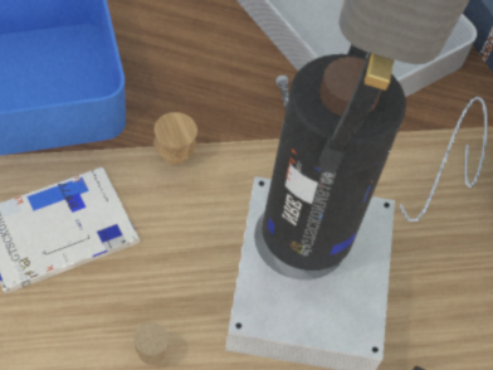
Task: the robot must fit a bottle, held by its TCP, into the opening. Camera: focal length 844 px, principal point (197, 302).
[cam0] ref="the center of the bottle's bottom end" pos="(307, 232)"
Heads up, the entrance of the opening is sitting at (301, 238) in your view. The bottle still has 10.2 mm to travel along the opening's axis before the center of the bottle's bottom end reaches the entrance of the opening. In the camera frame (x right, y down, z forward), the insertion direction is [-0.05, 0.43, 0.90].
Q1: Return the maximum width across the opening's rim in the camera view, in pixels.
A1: 94 px
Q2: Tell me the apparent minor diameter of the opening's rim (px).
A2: 80 px
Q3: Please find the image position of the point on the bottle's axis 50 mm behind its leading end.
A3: (320, 189)
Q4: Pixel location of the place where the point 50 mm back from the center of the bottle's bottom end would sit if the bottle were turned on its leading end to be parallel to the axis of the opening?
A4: (321, 191)
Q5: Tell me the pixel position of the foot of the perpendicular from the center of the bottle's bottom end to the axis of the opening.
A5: (303, 230)
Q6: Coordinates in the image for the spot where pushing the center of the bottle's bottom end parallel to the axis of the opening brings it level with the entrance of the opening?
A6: (305, 239)
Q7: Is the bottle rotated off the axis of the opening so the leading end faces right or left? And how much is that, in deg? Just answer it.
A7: right, 1 degree
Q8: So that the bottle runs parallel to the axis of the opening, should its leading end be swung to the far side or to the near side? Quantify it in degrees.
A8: far side, 2 degrees
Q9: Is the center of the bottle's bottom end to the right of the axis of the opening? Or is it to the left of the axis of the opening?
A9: right
